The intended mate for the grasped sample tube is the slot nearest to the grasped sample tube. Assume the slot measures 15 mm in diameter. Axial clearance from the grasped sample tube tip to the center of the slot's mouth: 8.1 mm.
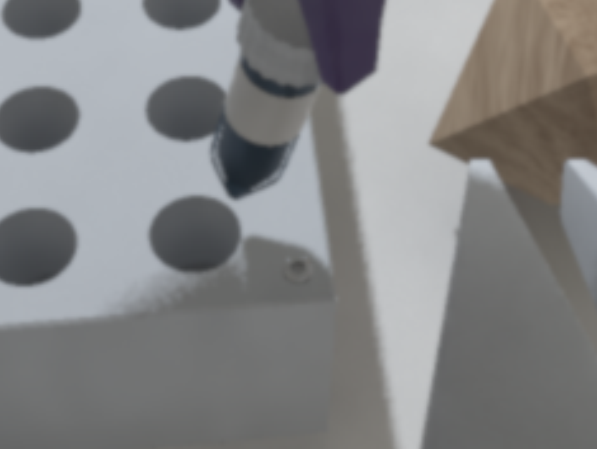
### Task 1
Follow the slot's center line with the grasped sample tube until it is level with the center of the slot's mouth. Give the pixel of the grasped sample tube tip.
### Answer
(236, 220)
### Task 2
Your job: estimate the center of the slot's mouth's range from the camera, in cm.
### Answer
19.9 cm
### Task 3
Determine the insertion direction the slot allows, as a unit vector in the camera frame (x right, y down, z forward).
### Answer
[-0.01, 0.65, 0.76]
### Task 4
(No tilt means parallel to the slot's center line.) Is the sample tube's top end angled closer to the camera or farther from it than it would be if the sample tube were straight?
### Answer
It's angled closer to the camera.
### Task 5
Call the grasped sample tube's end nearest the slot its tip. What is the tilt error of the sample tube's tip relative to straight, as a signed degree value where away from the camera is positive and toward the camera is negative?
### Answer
+5°
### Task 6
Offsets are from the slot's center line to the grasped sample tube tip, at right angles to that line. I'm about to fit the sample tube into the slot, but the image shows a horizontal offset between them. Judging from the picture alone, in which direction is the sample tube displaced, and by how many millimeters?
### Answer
Right, 6.9 mm.
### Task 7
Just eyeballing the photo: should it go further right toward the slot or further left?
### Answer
It should go further left.
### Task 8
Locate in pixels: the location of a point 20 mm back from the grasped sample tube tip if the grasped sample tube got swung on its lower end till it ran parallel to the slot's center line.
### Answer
(231, 112)
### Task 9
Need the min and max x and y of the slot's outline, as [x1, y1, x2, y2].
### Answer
[149, 195, 241, 272]
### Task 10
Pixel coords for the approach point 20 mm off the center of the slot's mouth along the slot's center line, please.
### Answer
(188, 159)
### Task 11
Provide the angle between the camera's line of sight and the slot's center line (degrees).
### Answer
34°
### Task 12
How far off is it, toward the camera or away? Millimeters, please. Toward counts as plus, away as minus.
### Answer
-1.8 mm
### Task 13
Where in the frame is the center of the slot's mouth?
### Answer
(195, 233)
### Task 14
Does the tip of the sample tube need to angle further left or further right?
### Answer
Further right
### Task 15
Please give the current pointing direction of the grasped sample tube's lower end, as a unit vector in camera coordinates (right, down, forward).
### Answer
[-0.23, 0.58, 0.78]
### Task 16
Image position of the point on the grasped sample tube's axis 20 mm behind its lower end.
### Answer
(261, 122)
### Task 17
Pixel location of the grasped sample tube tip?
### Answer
(235, 192)
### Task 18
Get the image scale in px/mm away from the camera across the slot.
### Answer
5.2
